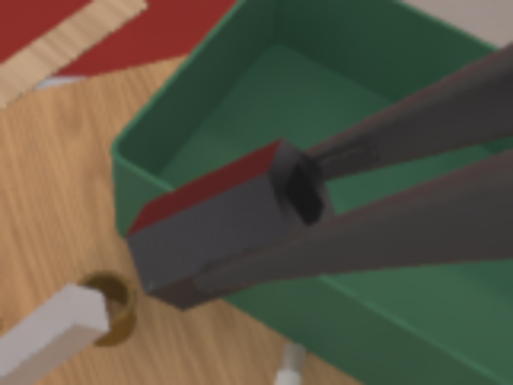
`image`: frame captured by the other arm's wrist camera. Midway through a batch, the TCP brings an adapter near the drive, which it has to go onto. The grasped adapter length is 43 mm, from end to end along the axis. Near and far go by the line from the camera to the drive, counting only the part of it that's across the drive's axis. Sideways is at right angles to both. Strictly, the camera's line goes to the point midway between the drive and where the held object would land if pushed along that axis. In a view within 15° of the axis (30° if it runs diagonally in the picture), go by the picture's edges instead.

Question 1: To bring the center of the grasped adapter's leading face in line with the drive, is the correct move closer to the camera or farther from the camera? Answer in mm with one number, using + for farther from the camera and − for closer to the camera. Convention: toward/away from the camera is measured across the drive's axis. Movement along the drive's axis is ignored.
-1.9

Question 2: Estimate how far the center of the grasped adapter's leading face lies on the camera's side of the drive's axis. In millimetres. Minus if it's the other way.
-1.9

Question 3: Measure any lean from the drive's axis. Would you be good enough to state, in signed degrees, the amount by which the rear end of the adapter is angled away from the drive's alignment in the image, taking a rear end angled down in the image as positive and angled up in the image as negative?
+11°

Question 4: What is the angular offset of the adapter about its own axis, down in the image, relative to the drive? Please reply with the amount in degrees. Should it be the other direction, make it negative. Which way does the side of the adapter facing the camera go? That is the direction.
-35

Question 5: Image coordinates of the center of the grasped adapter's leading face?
[163, 258]

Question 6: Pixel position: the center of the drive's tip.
[88, 307]

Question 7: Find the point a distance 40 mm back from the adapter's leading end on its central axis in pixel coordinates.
[292, 203]

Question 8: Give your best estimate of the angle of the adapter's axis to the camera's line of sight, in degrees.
54°

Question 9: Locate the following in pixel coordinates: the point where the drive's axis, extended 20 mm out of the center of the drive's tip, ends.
[135, 272]

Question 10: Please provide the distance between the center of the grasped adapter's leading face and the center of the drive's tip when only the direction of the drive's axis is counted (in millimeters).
28.6 mm

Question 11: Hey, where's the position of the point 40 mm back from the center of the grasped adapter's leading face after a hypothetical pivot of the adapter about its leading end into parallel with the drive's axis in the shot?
[279, 172]

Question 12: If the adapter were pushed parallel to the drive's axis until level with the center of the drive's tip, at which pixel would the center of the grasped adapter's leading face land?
[94, 308]

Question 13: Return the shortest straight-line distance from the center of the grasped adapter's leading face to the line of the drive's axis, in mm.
2.3 mm
